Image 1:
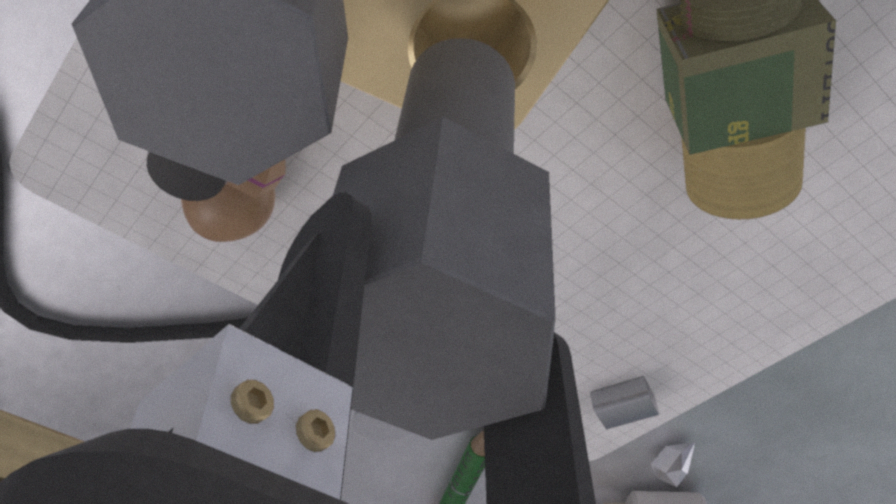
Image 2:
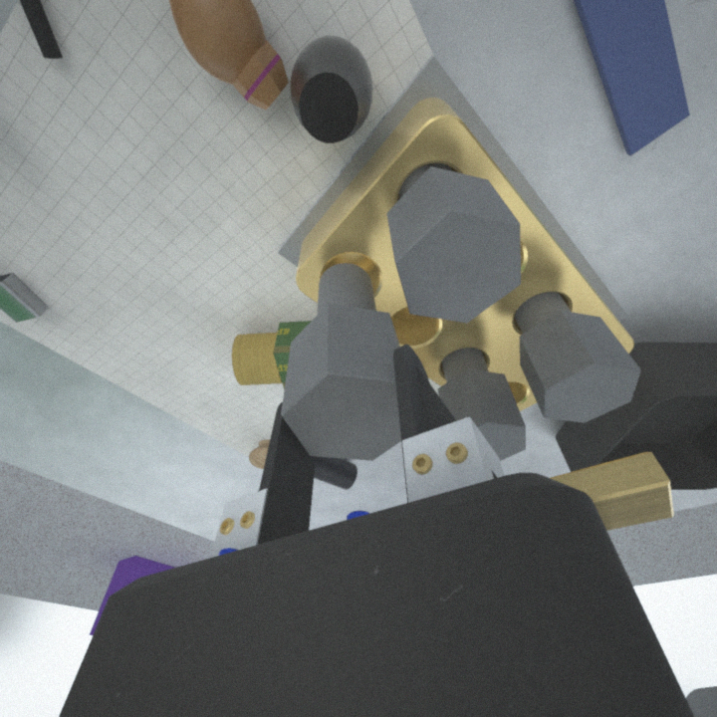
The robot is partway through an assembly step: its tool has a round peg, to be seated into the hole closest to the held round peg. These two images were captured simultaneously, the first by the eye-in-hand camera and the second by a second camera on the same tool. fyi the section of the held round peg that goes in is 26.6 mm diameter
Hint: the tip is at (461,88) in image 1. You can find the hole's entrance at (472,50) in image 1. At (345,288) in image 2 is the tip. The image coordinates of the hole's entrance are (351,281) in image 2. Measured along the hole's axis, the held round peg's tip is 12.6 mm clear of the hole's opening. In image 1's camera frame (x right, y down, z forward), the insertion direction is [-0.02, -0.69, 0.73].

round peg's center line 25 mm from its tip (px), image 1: (454,145)
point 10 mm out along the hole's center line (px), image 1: (474,69)
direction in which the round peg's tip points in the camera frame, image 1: [0.08, -0.67, 0.74]
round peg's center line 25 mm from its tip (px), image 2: (347,316)
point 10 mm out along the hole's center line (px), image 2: (351,292)
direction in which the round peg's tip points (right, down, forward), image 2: [-0.05, -0.65, 0.76]
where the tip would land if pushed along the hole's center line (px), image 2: (345,274)
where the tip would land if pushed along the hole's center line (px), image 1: (460,63)

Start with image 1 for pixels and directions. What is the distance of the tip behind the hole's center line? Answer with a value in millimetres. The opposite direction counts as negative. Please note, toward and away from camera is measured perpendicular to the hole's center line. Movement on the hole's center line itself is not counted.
3.4

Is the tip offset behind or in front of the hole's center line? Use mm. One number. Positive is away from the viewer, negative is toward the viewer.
3.4

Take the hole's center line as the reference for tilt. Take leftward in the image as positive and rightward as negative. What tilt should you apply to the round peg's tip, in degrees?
5°

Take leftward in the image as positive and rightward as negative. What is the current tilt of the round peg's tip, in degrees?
-5°

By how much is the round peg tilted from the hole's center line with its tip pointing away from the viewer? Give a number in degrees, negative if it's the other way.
1
